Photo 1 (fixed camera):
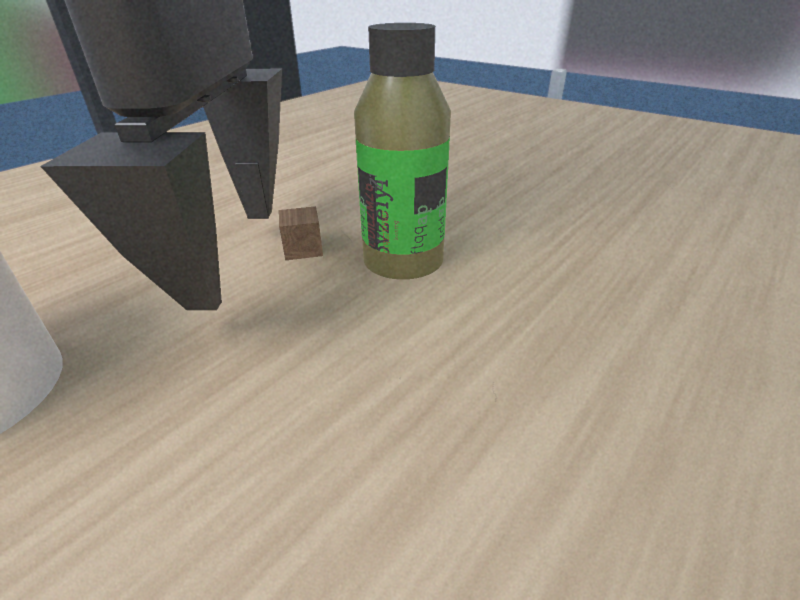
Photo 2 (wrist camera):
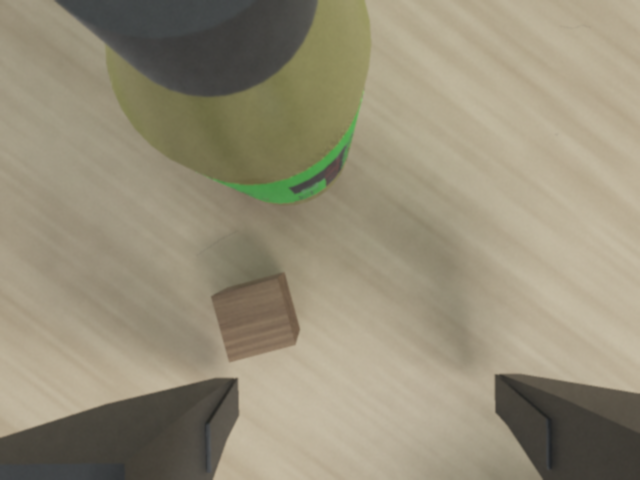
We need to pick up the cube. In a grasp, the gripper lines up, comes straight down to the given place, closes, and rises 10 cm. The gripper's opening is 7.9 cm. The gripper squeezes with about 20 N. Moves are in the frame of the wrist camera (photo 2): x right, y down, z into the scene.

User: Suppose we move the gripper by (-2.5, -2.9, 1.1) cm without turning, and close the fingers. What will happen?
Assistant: It's held firmly, and lifts cleanly.
